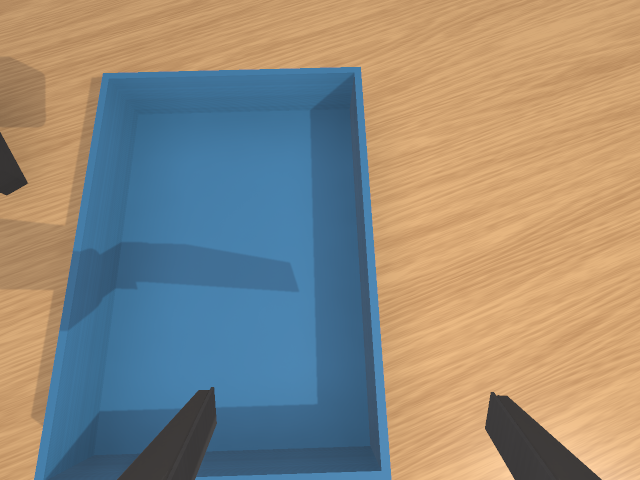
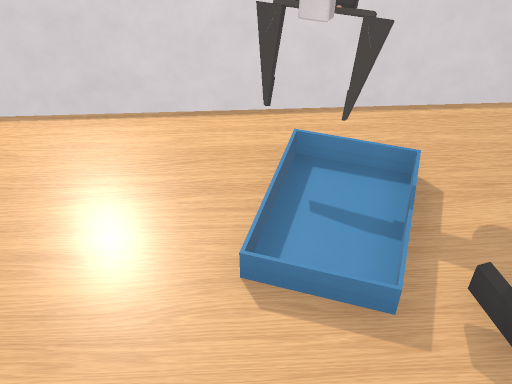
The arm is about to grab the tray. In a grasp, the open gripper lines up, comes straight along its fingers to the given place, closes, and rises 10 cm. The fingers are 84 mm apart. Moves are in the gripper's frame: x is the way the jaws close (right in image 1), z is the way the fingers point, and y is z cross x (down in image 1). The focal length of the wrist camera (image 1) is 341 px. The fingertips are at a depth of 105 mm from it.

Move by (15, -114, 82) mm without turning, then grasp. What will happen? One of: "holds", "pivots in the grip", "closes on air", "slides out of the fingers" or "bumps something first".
closes on air
